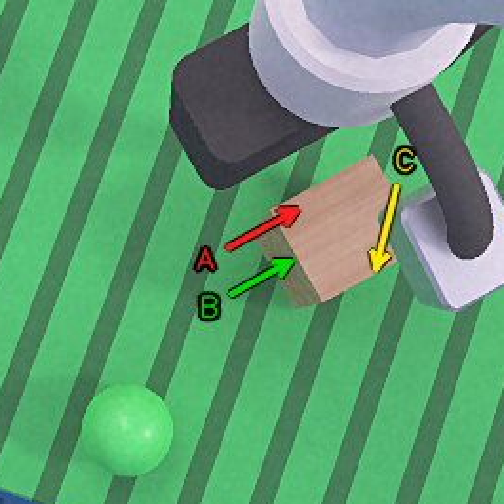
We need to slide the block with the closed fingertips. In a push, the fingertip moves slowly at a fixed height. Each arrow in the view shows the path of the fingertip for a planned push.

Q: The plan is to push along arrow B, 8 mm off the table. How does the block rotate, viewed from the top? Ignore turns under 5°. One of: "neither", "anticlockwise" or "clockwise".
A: neither
